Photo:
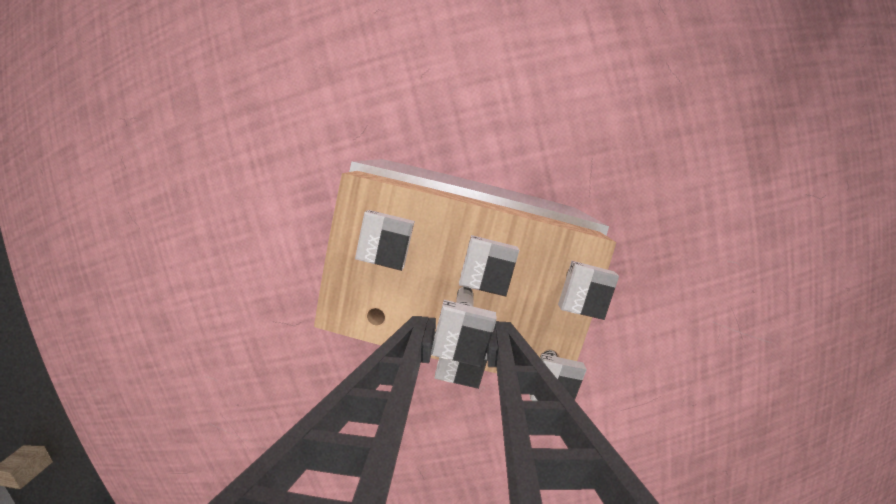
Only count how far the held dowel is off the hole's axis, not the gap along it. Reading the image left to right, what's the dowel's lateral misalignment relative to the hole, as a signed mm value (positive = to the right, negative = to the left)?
+23.1 mm

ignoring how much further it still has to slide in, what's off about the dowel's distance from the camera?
it's too close

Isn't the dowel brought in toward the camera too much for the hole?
Yes

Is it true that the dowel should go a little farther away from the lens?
Yes
